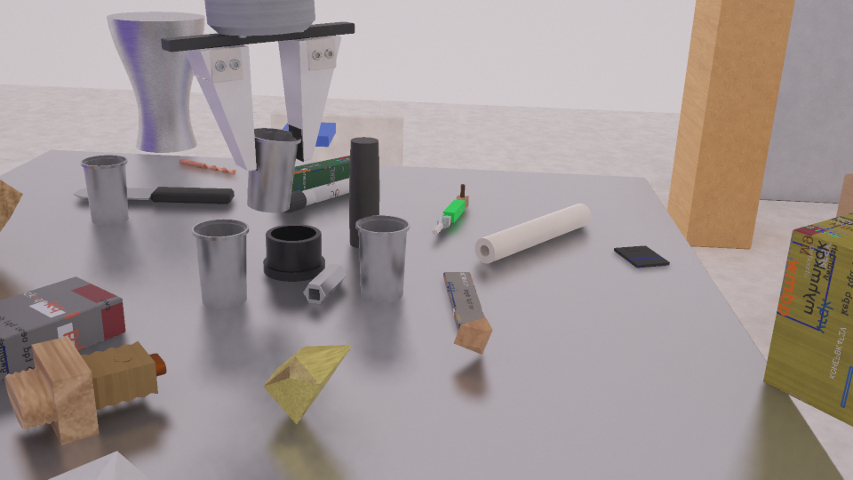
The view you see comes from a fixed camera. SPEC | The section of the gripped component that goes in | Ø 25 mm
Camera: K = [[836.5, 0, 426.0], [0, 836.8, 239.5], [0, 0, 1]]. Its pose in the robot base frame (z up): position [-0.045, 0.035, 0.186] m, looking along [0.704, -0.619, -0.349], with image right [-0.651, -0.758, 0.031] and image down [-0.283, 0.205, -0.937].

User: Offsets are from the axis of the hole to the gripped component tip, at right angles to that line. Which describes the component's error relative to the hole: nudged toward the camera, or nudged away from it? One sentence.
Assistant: It's nudged toward the camera.
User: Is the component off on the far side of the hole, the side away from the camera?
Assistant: No
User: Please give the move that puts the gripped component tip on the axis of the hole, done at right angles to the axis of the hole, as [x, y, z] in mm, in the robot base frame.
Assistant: [-2.5, -15.5, 0.0]
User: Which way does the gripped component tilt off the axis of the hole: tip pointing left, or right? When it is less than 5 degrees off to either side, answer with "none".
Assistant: left
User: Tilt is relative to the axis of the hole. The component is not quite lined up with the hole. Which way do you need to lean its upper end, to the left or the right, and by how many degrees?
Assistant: To the left, 7°
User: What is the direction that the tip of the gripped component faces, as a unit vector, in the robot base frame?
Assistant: [0.07, 0.09, -0.99]
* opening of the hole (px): (293, 233)
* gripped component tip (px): (268, 205)
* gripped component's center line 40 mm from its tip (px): (274, 140)
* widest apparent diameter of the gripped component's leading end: 42 px
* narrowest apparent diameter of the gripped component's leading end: 13 px
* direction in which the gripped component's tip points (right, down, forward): [-0.15, 0.93, 0.34]
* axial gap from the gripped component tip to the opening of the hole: 20 mm
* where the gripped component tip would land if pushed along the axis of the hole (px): (269, 237)
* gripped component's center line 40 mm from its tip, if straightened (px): (265, 140)
